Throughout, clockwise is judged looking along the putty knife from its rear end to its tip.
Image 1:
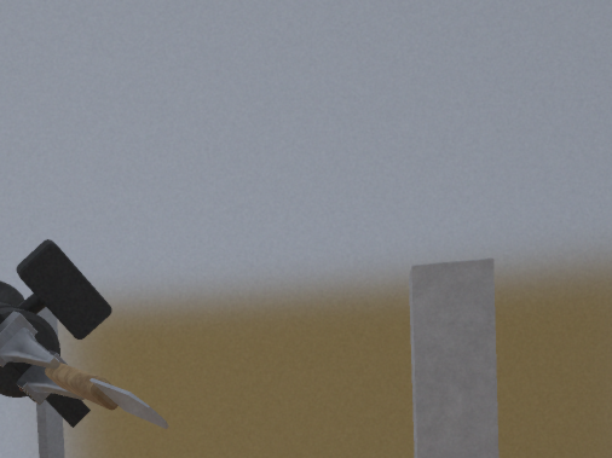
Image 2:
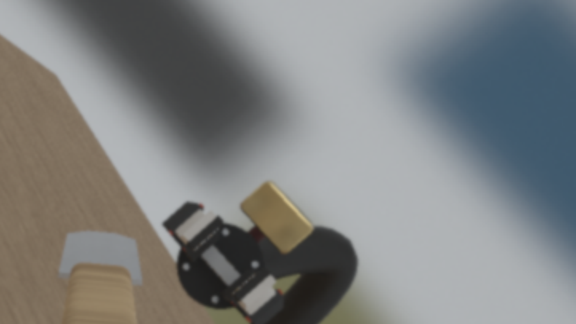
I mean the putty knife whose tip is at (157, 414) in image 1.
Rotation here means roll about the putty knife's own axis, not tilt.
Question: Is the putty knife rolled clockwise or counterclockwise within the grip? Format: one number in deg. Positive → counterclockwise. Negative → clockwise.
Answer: -6
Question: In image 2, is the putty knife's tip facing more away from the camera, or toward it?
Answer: away
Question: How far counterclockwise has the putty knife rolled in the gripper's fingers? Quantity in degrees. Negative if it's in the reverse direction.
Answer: -6
